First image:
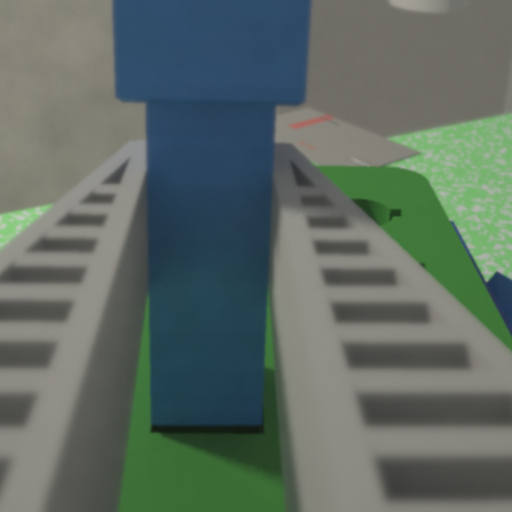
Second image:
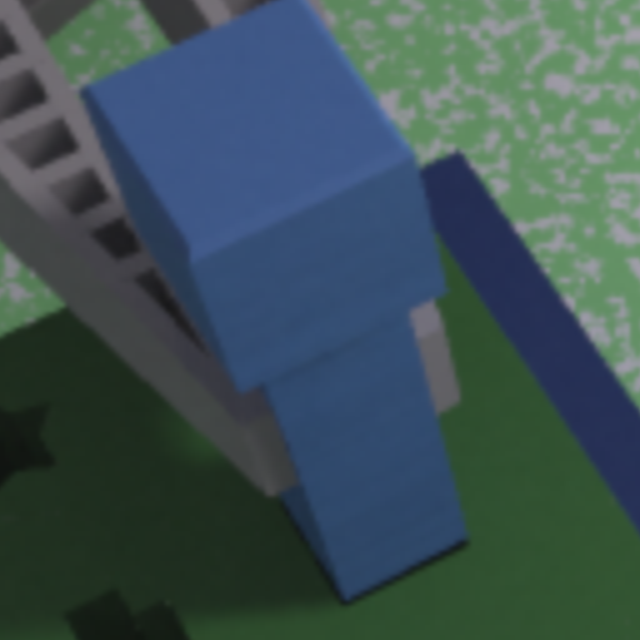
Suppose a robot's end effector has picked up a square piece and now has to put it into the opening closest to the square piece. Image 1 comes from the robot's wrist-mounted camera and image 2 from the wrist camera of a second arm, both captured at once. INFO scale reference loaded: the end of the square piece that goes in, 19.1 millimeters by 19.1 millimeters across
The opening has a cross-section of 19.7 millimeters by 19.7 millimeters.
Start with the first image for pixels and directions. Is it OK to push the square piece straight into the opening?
Yes. It's lined up and straight, so guide it straight in.

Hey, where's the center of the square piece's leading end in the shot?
(207, 395)

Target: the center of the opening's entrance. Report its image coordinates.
(209, 396)

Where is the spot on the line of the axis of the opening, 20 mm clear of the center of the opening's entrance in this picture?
(209, 303)

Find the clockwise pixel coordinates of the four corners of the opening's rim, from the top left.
(159, 363), (261, 364), (264, 434), (149, 433)

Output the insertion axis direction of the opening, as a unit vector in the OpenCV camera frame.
[-0.03, 0.92, 0.39]

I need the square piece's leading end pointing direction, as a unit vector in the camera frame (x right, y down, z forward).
[-0.04, 0.93, 0.38]

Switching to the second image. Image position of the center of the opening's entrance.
(374, 524)

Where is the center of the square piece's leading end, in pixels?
(376, 522)

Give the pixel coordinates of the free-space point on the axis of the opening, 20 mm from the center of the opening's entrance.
(349, 447)

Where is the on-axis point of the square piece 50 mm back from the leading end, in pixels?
(308, 315)

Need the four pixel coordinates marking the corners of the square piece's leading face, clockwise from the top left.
(295, 505), (400, 452), (457, 539), (351, 594)

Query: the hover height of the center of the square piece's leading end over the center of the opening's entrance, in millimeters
0.3 mm

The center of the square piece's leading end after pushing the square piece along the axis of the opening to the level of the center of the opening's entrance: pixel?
(376, 523)

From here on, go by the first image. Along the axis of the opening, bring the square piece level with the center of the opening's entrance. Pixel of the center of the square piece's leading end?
(207, 396)

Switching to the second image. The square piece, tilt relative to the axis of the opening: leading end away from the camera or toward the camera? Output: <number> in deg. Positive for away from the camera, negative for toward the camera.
1

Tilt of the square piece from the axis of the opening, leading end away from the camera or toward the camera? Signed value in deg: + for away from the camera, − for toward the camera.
1
